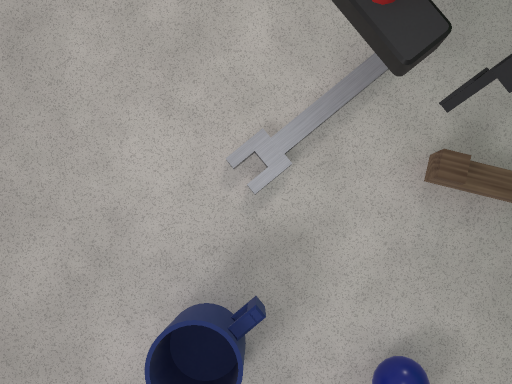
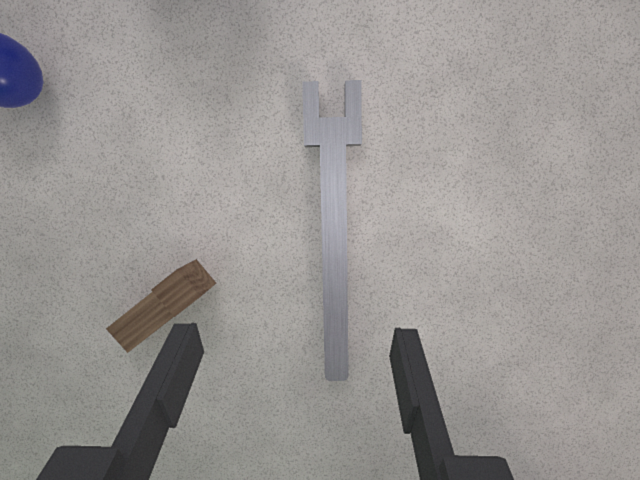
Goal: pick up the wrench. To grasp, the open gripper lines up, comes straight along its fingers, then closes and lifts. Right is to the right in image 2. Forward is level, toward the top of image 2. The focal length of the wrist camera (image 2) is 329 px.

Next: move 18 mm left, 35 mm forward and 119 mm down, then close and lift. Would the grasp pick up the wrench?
No

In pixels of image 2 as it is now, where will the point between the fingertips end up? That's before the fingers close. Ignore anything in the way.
[284, 226]

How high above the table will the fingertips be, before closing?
9 mm

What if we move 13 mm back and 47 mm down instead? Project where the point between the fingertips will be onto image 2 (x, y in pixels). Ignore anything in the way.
[303, 324]

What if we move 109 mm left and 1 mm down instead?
[39, 336]
